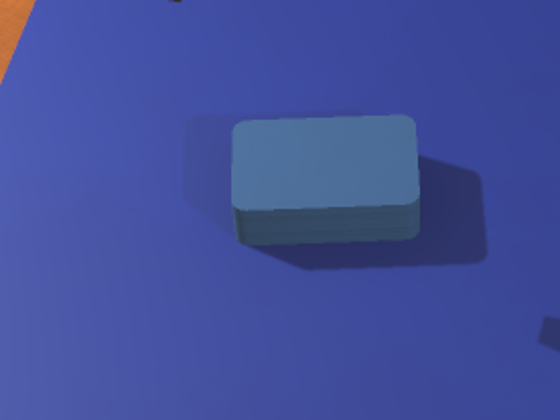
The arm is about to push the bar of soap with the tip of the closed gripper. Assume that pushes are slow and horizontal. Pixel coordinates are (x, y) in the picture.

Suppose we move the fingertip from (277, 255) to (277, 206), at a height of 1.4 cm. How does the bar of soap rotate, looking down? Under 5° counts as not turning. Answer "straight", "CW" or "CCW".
CW
